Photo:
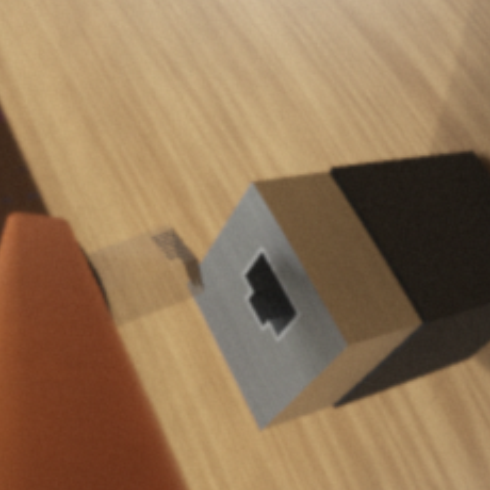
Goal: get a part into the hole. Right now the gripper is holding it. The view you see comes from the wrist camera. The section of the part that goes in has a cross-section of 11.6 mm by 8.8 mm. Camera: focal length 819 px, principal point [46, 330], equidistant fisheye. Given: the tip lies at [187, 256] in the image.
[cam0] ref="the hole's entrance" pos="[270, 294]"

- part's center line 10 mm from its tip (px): [128, 279]
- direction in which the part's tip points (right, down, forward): [0.93, -0.36, 0.04]
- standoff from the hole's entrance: 11.5 mm
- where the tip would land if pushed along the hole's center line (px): [245, 245]
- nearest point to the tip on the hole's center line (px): [212, 307]
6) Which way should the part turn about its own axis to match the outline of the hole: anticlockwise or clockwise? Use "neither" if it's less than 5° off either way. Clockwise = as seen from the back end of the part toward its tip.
clockwise
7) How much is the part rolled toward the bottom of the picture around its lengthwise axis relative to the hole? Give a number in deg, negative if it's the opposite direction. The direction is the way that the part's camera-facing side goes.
-28.2
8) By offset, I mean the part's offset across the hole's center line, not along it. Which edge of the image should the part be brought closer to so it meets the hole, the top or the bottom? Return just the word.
bottom
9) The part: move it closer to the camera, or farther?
Closer
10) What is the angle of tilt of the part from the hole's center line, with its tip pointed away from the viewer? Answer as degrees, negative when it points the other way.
-18.7
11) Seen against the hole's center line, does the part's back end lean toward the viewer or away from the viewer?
away
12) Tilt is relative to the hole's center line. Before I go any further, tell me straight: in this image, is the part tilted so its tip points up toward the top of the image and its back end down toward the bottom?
Yes
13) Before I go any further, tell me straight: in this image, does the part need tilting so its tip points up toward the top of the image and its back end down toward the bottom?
No
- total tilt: 20.7°
